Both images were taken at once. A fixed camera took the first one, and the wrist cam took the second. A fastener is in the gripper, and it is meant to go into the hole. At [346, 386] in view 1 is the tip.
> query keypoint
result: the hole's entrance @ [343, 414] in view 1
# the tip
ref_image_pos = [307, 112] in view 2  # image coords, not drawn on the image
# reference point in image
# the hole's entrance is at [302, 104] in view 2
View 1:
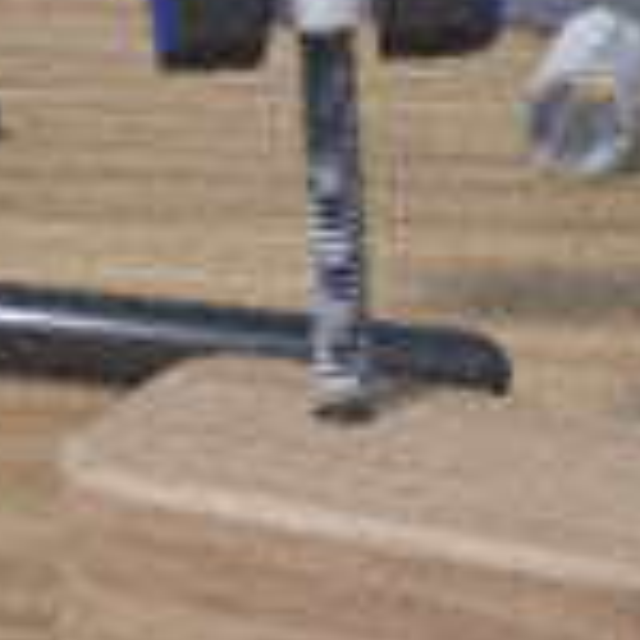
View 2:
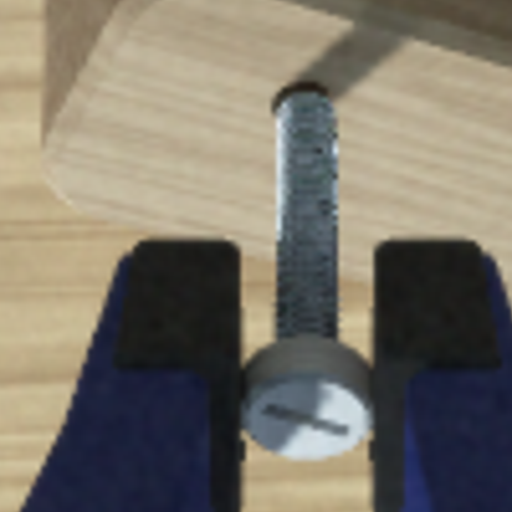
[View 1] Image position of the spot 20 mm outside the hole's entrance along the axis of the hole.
[349, 213]

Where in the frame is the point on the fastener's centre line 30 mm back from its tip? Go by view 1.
[328, 78]

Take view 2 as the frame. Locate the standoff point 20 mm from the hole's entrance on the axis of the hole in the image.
[319, 255]

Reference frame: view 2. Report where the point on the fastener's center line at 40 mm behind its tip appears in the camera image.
[307, 418]

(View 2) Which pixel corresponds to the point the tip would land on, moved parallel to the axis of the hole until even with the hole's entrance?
[305, 95]

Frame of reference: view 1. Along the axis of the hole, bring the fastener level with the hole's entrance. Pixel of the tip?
[345, 410]

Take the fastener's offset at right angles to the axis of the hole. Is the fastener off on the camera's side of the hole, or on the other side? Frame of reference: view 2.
the camera's side

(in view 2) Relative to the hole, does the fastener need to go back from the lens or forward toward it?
Back from the lens, 1 mm.

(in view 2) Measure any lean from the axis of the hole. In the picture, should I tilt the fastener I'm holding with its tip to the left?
Yes

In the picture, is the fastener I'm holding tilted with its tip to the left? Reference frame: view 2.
No
